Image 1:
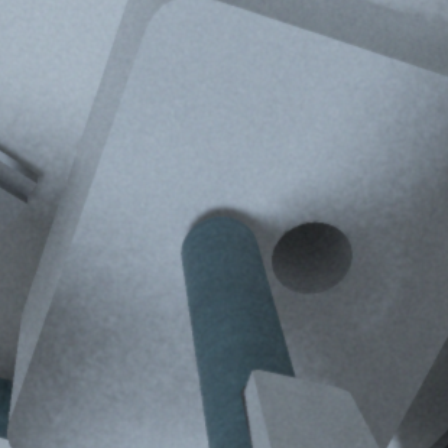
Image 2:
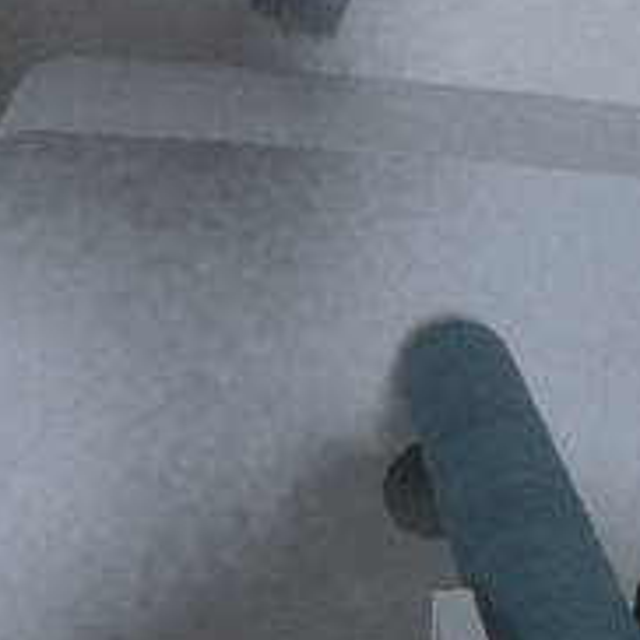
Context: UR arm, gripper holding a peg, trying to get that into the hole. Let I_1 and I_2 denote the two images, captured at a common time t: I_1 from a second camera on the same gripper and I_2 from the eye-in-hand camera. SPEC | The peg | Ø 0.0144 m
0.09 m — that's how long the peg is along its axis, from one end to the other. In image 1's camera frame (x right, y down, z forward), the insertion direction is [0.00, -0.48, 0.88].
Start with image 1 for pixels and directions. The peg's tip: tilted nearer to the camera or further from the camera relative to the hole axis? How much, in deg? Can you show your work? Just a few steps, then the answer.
Tip at [219, 252]
30 mm back along its center line: [236, 331]
If it were straight, that would be at [235, 333]
The difference has a component of 2.3 px nearer to the camera
At about 5.28 px/mm, that's 2.3 / 5.28 = 0.4 mm
Its rear end leans asin(0.4 / 30) = 1° that way, so its tip points further from the camera
Answer: further, 1°
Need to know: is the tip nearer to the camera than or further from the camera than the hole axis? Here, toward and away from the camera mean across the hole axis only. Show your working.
Image 1: tip at [219, 252], hole at [312, 260]
Image 2: tip at [457, 374], hole at [441, 491]
Let g be the gap along the axis, d the offset away from image 1's camera, and s the offset to the right in image 1
s ≈ -16.3 mm
In image 1 it looks -7.1 mm out along the axis: 0.48 g + 0.88 d + 0.07 s = -7.1
In image 2 it looks 5.9 mm across the axis (right is positive): -0.97 d + 0.24 s = 5.9
Solving: g = 6.1 mm, d = -10.1 mm
Answer: nearer
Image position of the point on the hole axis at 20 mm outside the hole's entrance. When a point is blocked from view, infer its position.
[330, 311]
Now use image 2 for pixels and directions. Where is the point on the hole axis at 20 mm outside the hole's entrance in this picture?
[460, 563]
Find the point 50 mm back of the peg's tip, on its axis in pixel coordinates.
[532, 567]
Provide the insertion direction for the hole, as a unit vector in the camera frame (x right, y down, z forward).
[0.02, -0.47, 0.88]
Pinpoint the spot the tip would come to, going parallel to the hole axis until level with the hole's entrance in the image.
[451, 356]
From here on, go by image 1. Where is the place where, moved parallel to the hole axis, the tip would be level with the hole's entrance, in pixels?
[216, 238]
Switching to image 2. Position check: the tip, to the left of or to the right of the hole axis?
right
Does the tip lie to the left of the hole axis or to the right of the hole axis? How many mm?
right, 6.5 mm
